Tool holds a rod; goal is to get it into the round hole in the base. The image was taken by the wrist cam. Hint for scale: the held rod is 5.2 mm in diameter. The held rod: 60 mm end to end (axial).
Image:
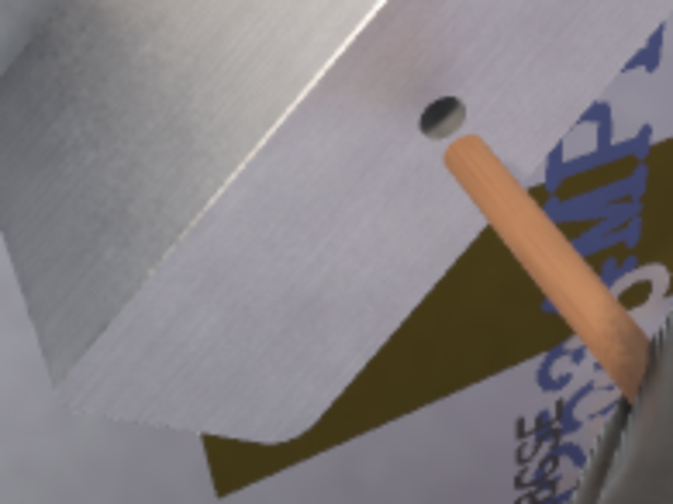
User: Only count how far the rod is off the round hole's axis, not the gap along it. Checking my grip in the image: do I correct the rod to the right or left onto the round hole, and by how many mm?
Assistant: Right, 1 mm
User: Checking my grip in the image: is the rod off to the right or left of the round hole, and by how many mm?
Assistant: Left, 1 mm
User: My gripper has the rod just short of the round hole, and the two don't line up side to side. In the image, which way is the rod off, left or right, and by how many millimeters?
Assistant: Left, 1 mm
